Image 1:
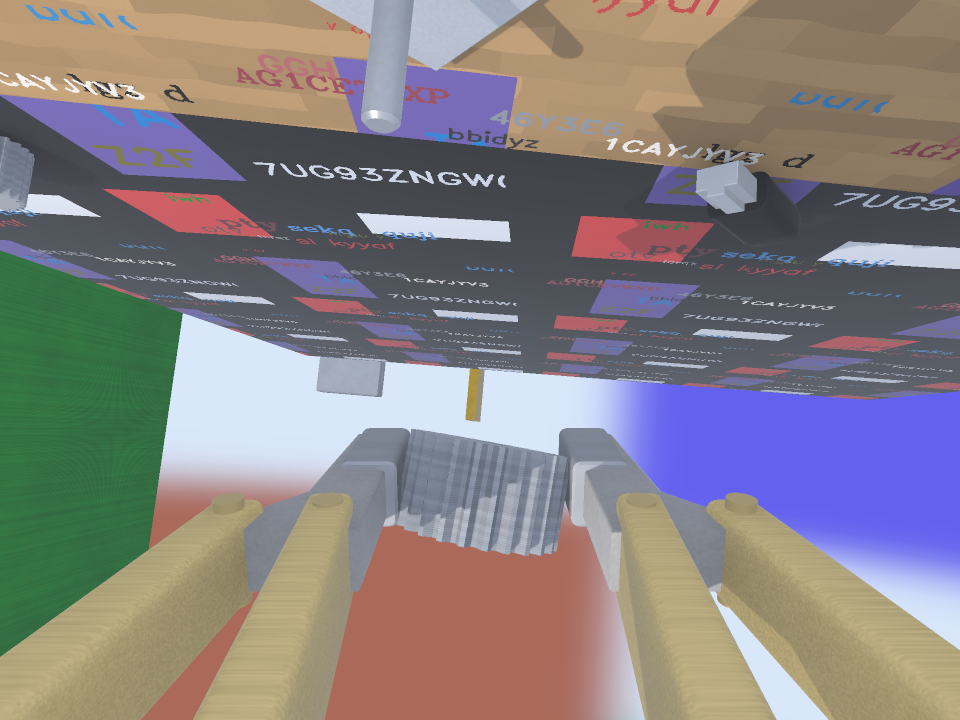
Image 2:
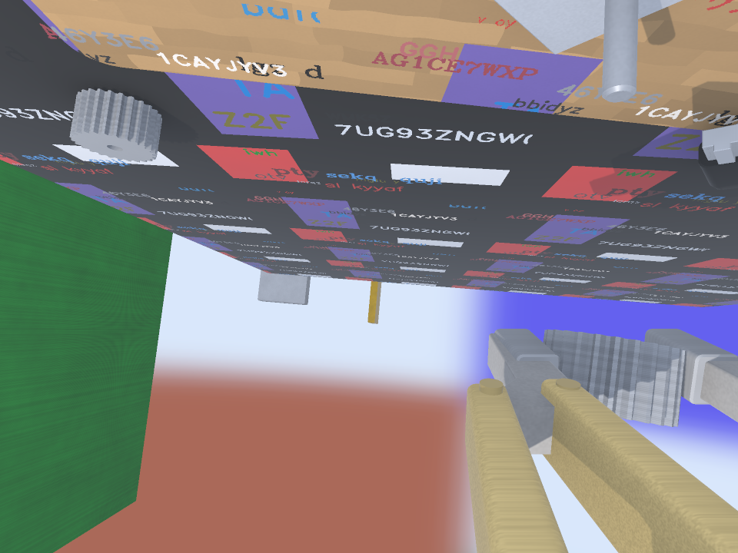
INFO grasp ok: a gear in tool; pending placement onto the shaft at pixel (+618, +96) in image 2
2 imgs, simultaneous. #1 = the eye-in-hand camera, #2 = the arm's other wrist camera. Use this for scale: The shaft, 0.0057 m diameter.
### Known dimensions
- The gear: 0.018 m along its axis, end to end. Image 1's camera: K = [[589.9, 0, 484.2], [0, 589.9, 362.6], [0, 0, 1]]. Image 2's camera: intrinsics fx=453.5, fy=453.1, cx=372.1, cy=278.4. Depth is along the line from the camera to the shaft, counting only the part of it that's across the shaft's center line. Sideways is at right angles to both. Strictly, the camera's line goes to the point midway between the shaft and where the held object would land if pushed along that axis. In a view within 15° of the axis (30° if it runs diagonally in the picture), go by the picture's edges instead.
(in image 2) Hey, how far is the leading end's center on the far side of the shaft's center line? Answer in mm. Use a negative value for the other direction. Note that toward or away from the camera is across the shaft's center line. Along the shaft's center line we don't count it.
44.6
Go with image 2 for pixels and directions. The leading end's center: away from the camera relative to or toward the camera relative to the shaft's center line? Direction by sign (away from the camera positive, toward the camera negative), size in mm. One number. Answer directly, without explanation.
44.6
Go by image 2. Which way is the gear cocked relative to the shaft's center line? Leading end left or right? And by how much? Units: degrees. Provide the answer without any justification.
4.6 degrees right
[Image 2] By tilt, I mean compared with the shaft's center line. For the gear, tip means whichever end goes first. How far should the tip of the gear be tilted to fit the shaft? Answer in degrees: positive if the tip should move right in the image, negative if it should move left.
-4.6°
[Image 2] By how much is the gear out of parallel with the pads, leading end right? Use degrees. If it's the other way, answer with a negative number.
10.3
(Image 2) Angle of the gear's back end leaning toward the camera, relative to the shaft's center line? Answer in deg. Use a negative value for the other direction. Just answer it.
2.8
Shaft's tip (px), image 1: [380, 125]
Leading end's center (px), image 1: [491, 443]
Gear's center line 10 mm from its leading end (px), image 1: [482, 492]
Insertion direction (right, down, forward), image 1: [0.09, -0.99, 0.11]
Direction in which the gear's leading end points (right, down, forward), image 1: [0.18, -0.98, 0.11]
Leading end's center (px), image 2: [610, 340]
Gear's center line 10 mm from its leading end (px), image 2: [606, 378]
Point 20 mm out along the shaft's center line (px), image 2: [615, 199]
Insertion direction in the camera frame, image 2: [0.09, -0.99, 0.11]
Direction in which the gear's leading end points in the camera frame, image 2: [0.18, -0.98, 0.11]
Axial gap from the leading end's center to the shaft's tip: 45.1 mm
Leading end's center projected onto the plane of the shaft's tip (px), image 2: [615, 176]
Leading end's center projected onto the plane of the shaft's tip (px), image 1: [509, 229]
